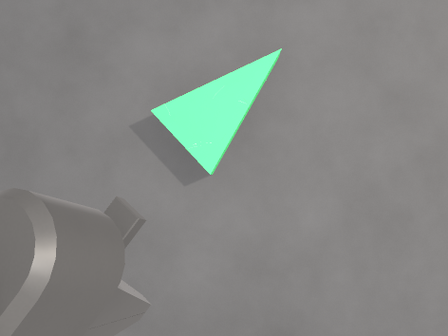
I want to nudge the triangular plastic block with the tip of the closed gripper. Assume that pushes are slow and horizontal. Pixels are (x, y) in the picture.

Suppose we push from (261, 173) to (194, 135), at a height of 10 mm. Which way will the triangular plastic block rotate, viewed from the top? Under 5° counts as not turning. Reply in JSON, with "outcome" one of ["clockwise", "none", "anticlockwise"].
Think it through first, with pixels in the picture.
In the picture, it goes mostly left.
The center of mass is at (215, 113).
The push's line passes below the center of mass.
Pushing left, below the center of mass, turns it clockwise.
Answer: {"outcome": "clockwise"}
